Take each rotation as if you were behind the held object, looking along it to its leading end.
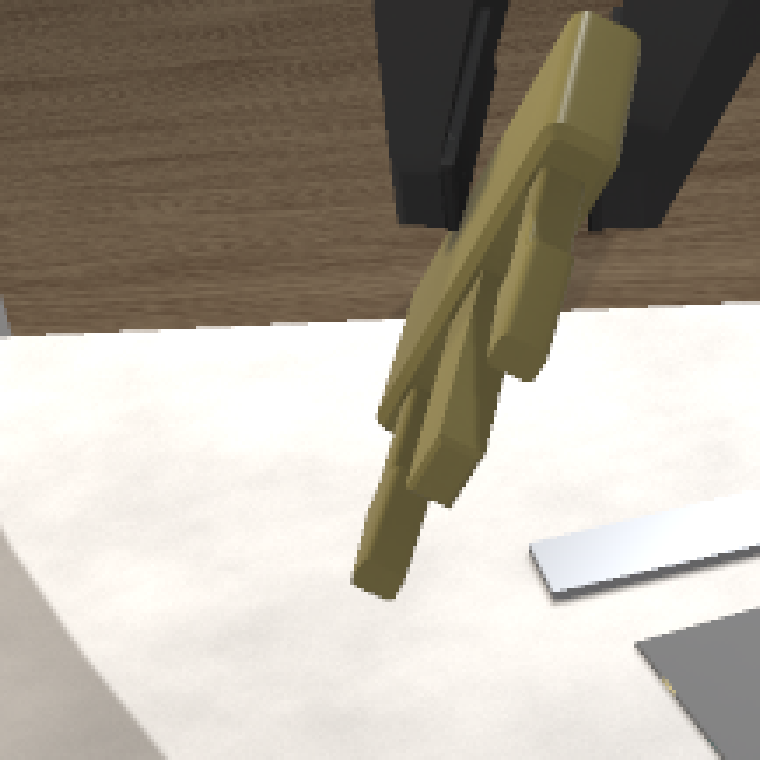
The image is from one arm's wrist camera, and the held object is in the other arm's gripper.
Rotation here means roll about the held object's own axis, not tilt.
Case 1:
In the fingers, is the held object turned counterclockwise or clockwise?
counterclockwise
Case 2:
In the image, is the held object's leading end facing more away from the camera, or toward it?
toward
